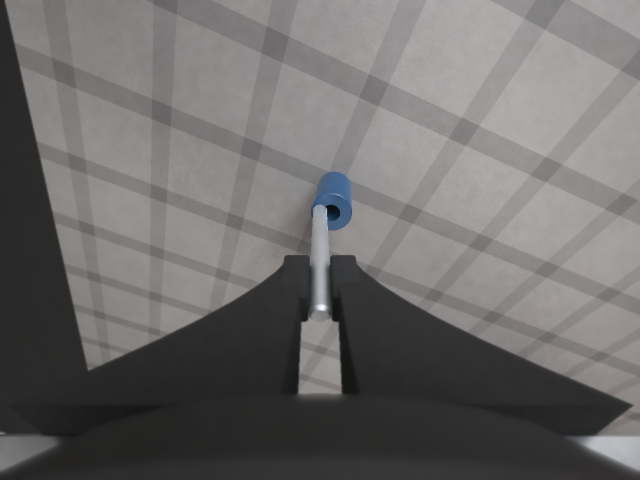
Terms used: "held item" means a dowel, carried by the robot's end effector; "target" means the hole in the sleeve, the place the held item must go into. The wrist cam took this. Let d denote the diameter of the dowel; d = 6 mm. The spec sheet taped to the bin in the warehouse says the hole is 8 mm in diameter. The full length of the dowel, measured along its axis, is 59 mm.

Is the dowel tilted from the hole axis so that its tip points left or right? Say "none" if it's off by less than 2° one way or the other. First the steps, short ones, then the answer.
Tip at [320, 210]
50 mm back along its center line: [320, 289]
If it were straight, that would be at [303, 288]
The difference has a component of 16.9 px right
At about 3.64 px/mm, that's 16.9 / 3.64 = 4.6 mm
Its rear end leans asin(4.6 / 50) = 5° that way, so its tip points left
Answer: left
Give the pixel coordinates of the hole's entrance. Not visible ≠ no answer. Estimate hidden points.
[331, 212]
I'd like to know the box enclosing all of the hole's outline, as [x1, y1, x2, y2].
[322, 204, 340, 220]
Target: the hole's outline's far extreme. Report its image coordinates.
[329, 220]
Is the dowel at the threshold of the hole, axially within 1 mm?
yes
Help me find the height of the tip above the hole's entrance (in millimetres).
0.4 mm
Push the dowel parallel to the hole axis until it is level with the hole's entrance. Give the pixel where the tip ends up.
[320, 209]
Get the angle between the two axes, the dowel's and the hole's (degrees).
5°
